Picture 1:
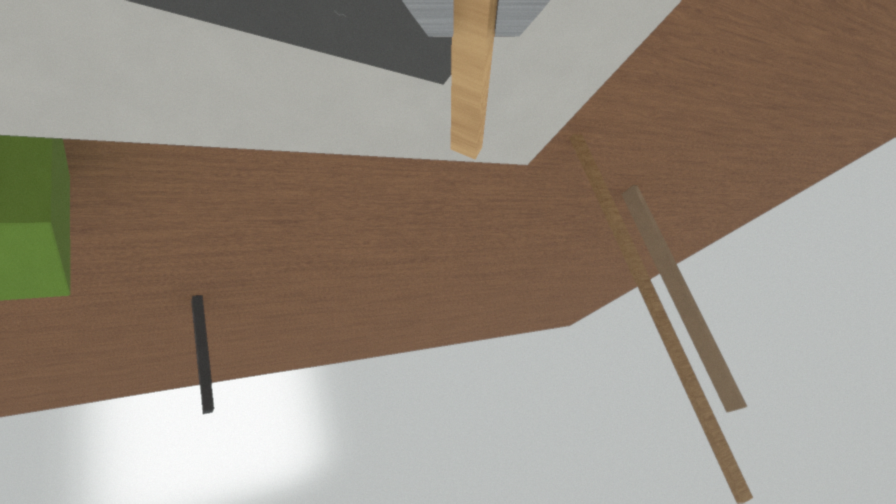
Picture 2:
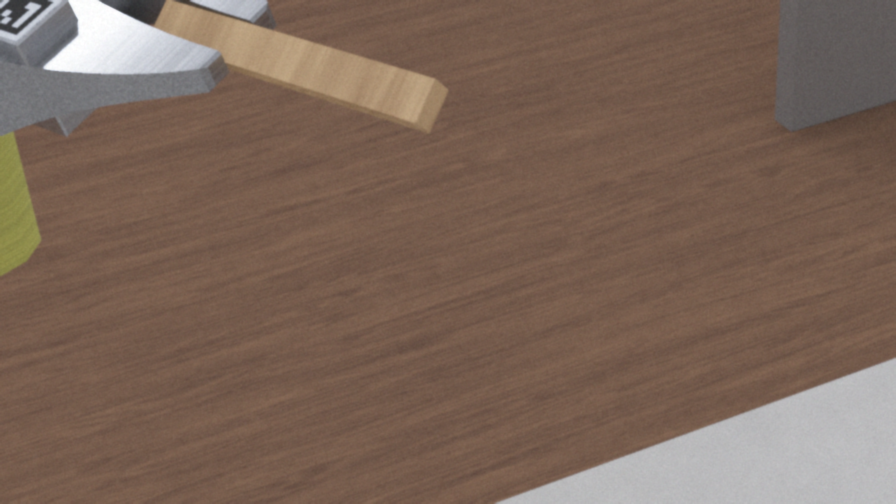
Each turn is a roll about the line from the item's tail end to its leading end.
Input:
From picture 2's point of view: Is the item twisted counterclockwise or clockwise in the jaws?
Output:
counterclockwise
